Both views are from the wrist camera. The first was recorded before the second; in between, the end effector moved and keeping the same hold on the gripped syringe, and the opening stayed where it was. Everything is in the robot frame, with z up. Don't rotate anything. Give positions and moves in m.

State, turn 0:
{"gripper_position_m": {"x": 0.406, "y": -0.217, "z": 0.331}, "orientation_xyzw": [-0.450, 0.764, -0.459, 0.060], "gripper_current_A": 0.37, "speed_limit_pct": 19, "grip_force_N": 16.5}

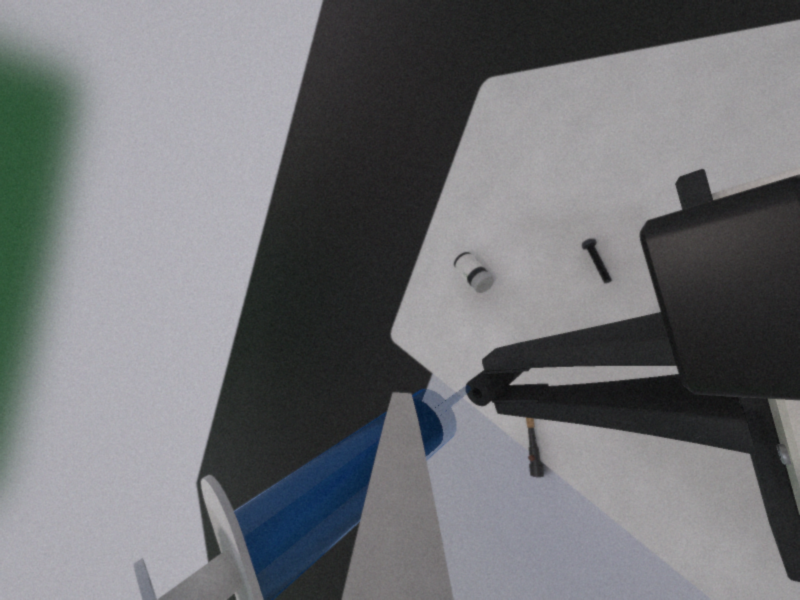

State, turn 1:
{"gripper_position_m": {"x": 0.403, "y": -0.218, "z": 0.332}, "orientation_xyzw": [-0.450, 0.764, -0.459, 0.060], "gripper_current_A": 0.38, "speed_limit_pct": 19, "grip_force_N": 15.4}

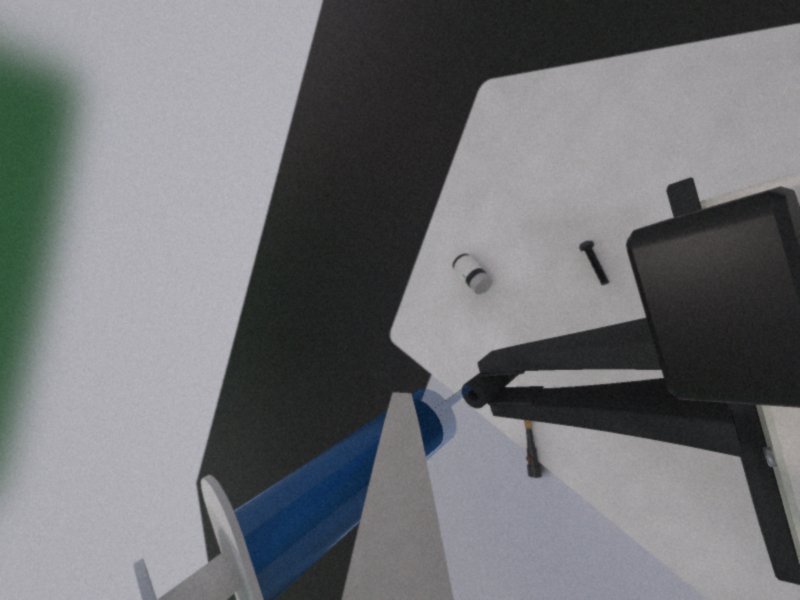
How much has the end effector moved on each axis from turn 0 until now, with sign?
{"x": -0.003, "y": -0.001, "z": 0.001}
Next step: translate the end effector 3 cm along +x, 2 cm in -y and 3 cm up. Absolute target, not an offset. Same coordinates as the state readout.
{"x": 0.433, "y": -0.238, "z": 0.362}
